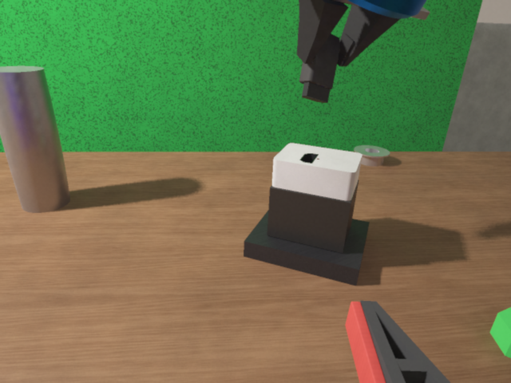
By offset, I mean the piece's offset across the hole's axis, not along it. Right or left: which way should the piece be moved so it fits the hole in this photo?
right
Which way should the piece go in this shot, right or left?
It should go right.
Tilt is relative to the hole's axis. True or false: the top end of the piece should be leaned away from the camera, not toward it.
False
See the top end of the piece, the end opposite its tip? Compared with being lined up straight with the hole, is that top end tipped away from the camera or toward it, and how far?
Away from the camera, 20 degrees.
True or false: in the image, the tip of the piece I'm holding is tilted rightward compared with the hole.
False
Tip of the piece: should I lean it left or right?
Right.
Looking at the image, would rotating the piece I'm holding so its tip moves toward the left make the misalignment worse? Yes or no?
Yes
